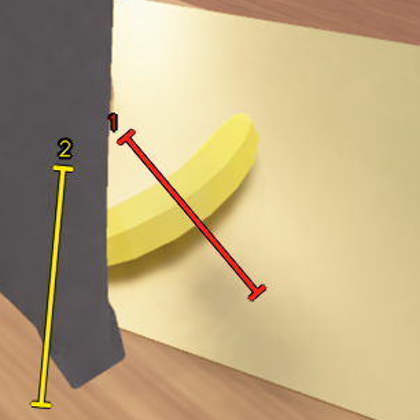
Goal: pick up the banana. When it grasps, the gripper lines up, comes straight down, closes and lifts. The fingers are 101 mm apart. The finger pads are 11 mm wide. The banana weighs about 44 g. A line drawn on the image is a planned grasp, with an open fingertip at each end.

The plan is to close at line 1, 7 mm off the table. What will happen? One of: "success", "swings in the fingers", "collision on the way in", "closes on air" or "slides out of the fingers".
success
